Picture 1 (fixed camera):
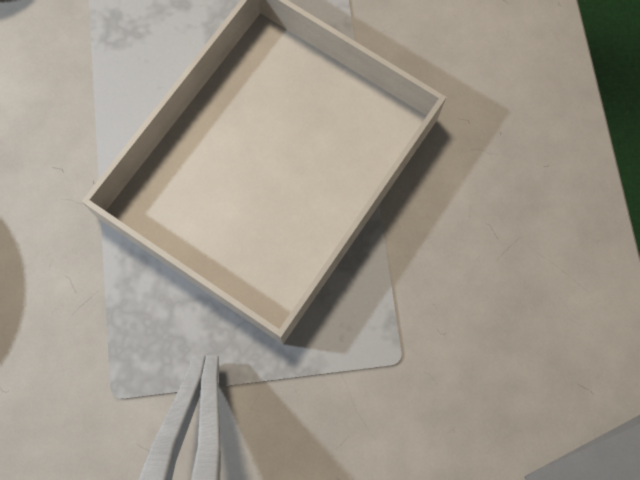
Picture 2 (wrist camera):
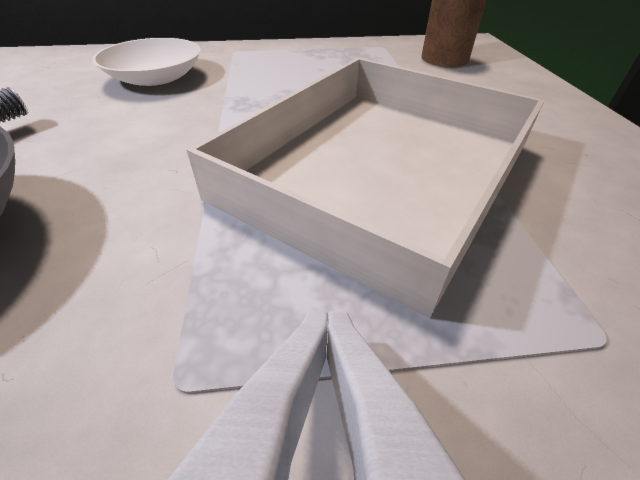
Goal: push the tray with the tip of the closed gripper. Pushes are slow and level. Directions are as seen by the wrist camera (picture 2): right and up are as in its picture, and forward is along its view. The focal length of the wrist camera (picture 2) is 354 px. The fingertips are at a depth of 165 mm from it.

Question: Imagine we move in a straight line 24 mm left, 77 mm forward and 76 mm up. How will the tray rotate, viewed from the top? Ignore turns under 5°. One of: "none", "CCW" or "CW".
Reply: CW
